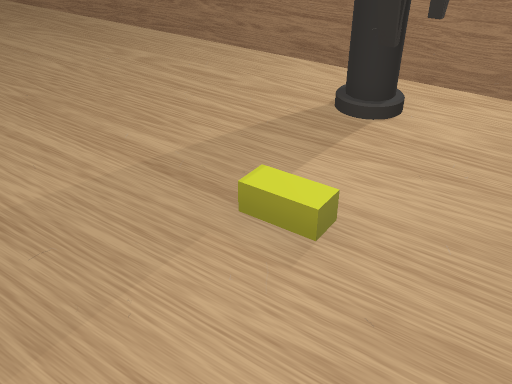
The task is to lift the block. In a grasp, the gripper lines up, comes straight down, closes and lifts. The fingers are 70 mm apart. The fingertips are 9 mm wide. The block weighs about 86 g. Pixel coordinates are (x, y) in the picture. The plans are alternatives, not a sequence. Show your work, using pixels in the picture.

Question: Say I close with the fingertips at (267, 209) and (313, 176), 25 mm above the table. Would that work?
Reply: Way in: clear.
The fingers overlap it by 6 mm from their tips.
Width at the pads: 37 mm
Once gripped, the pads press on it head-on.
Weight: about 86 g
Center of mass: (287, 200), 3 mm horizontally from the middle of where it's gripped
The pads can hold that.
Answer: Yes

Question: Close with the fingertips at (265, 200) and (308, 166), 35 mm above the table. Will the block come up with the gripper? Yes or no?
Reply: Way in: clear.
Between the pads: nothing. They close 4 mm short of it.
Answer: No

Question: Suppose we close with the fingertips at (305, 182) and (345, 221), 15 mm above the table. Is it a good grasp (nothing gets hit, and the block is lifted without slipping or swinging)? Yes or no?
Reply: Way in: clear.
The fingers overlap it by 16 mm from their tips.
They meet a corner or a slope.
That's too steep for friction to hold.
Answer: No

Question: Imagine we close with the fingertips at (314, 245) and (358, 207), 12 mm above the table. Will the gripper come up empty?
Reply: Way in: clear.
Between the pads: nothing. They close 6 mm to the side of it.
Answer: Yes

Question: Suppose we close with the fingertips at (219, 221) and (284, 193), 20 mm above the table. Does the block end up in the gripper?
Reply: Way in: a finger hits the block at (288, 184).
Answer: No.

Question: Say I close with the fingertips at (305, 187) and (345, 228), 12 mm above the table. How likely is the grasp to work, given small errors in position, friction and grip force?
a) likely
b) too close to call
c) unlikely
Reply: Way in: clear.
The fingers overlap it by 20 mm from their tips.
They meet a corner or a slope.
That's too steep for friction to hold.
Answer: c
